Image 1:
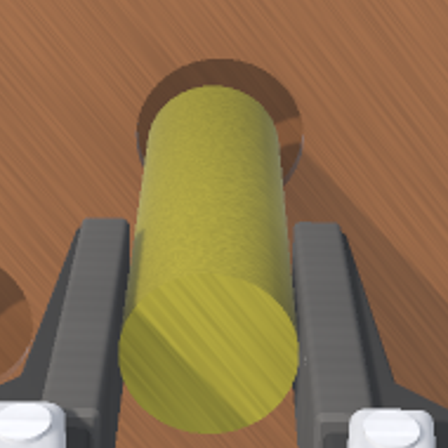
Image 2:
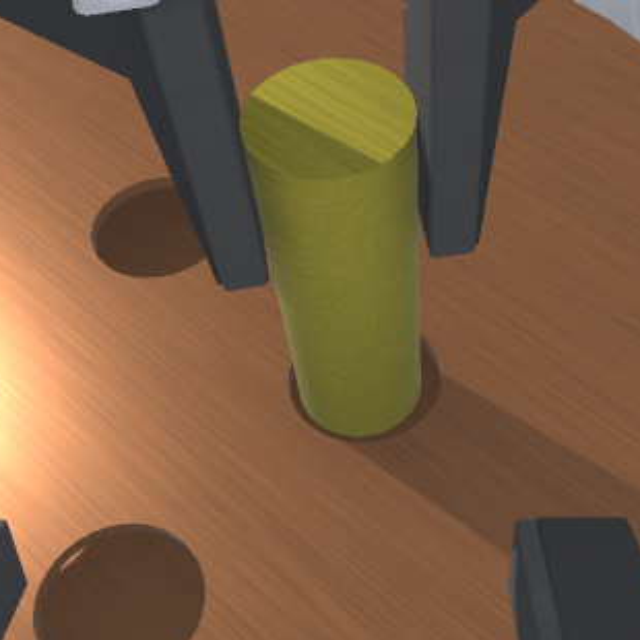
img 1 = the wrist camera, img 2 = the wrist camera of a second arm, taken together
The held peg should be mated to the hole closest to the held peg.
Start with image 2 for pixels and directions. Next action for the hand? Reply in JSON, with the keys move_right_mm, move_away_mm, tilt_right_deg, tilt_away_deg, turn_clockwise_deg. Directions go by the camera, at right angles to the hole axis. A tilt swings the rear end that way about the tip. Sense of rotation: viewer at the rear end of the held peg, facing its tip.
{"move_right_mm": 0.8, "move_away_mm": 1.5, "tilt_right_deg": 0, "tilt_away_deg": 0, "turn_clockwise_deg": 0}
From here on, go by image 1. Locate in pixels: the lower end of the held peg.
(213, 147)
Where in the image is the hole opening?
(219, 137)
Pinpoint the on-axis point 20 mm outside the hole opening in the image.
(219, 207)
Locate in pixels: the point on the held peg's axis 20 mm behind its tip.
(211, 219)
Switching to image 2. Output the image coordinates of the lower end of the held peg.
(360, 384)
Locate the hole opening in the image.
(364, 376)
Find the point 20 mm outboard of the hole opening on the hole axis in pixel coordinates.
(354, 287)
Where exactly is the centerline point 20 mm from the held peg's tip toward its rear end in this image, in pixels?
(349, 295)
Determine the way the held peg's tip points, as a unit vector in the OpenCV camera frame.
[0.05, 0.47, 0.88]
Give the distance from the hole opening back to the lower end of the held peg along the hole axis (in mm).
0.2
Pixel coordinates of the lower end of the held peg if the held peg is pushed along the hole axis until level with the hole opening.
(360, 385)
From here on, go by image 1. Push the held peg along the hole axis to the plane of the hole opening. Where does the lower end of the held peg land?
(213, 146)
